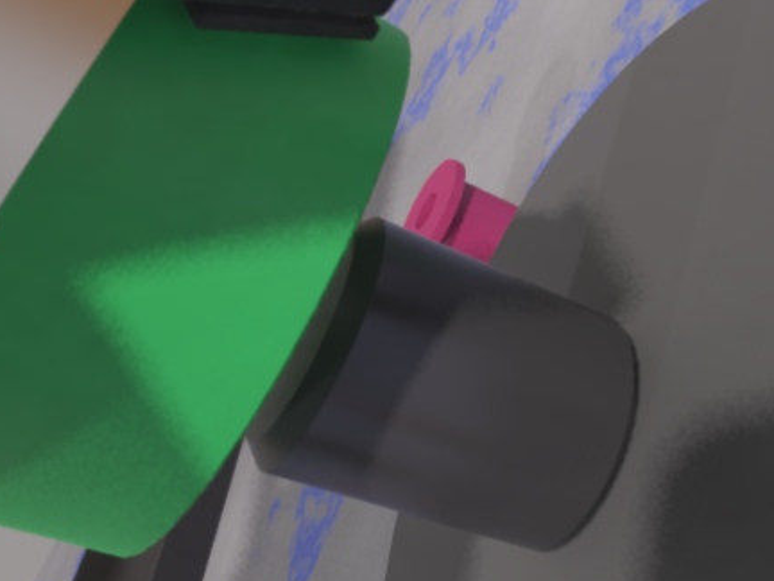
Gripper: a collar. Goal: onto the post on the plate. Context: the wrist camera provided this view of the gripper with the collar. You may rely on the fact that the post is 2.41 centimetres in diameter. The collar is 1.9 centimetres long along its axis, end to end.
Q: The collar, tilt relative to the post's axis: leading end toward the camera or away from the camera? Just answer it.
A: away
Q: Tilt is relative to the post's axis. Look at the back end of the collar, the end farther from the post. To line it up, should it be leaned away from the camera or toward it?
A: Away
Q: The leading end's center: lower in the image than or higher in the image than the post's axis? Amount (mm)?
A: higher, 4.2 mm
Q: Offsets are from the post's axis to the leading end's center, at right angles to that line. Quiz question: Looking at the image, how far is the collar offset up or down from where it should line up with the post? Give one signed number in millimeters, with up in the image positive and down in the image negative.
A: +4.2 mm
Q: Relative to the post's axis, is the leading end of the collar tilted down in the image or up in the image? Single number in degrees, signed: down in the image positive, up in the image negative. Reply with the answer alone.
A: 1
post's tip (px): [299, 329]
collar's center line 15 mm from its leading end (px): [96, 194]
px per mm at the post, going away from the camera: 2.3
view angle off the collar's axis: 80°
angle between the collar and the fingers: 36°
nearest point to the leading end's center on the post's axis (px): [245, 310]
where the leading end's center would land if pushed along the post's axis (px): [318, 285]
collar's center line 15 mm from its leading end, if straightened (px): [93, 198]
